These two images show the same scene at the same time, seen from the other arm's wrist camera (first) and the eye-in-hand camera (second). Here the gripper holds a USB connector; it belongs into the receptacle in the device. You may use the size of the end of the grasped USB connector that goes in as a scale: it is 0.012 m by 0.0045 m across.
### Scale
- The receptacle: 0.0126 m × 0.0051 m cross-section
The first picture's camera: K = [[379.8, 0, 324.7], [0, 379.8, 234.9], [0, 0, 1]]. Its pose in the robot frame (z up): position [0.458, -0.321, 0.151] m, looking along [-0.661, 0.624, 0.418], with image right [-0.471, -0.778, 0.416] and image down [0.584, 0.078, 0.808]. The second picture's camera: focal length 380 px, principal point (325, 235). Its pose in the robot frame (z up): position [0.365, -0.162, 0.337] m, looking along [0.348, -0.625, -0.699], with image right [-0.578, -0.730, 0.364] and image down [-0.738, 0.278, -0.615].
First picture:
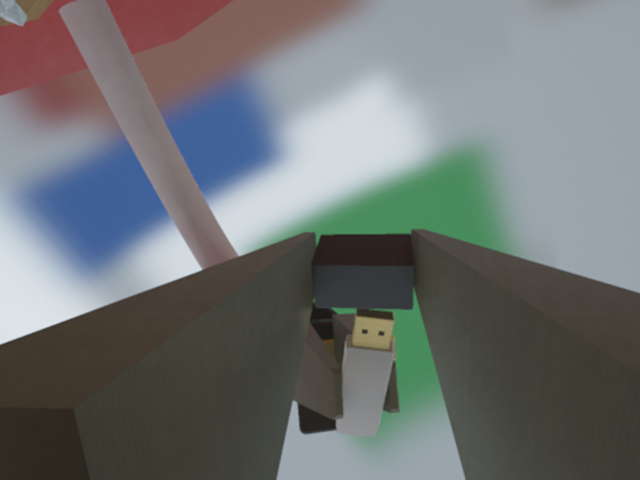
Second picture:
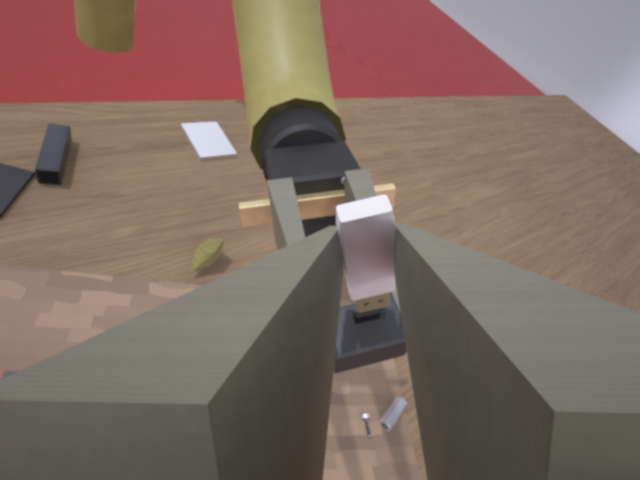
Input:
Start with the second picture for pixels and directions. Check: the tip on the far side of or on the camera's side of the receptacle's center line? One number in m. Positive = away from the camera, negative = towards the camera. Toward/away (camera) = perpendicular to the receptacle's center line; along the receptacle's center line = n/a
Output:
0.002

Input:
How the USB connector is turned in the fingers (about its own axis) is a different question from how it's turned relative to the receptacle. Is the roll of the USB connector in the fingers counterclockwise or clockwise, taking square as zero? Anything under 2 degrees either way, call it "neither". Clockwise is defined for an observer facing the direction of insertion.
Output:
Counterclockwise

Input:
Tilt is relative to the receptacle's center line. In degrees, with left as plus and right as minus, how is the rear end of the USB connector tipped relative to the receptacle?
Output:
+10°

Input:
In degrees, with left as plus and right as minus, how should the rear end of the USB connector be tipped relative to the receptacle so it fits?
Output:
-10°
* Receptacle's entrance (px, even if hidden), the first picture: (371, 298)
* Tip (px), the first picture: (375, 313)
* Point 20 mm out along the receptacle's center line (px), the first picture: (373, 346)
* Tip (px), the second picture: (372, 304)
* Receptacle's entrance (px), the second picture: (369, 314)
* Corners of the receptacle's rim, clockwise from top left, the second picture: (351, 312), (382, 305), (386, 316), (355, 324)
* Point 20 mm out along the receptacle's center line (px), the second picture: (376, 287)
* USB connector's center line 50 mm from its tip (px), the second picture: (364, 215)
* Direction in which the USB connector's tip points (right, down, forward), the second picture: [0.14, 0.63, 0.76]
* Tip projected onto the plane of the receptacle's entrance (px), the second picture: (370, 311)
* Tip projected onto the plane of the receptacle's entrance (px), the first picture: (374, 301)
